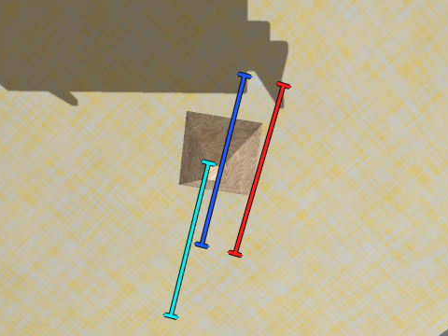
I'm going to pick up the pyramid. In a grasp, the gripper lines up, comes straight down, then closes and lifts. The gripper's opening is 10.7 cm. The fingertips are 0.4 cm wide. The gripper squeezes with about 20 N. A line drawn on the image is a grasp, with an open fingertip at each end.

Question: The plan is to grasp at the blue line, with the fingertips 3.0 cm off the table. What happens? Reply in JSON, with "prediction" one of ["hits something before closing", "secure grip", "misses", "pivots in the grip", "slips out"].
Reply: {"prediction": "secure grip"}
